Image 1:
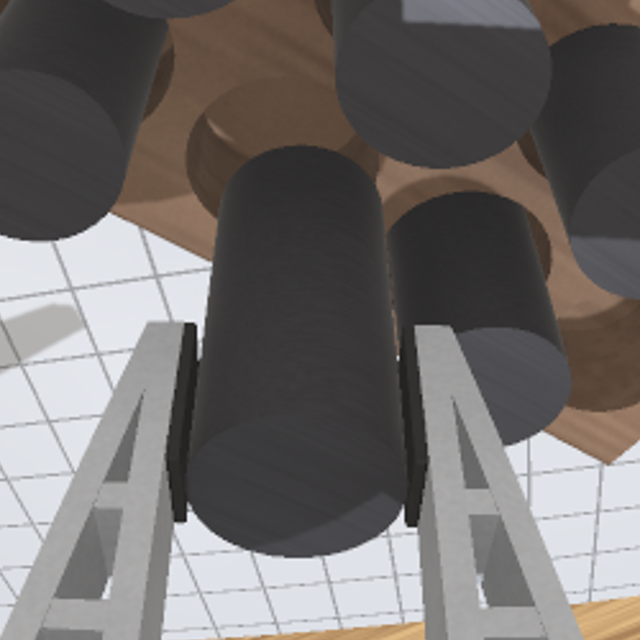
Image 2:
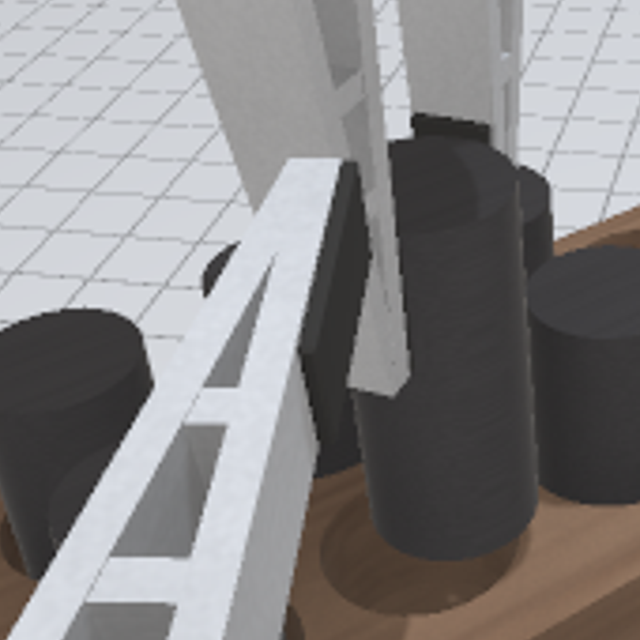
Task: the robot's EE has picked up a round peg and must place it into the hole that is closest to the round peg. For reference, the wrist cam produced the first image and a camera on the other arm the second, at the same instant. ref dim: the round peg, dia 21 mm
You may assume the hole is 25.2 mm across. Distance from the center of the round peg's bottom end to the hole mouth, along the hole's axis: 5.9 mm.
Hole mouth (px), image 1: (282, 163)
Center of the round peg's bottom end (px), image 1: (301, 215)
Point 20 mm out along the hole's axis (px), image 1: (277, 254)
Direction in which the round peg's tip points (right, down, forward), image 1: [0.02, -0.70, 0.71]
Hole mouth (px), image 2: (420, 540)
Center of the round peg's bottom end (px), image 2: (454, 500)
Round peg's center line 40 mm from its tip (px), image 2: (425, 228)
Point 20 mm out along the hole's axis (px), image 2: (404, 418)
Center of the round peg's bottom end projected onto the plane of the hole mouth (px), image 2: (458, 535)
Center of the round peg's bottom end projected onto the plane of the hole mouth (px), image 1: (301, 190)

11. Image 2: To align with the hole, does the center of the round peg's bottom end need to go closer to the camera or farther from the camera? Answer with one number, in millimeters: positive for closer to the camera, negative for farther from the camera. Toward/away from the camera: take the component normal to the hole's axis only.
0.0

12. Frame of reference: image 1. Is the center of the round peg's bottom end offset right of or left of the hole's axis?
Right

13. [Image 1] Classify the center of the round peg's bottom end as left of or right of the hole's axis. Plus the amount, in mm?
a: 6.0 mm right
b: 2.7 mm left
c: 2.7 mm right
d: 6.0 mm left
c
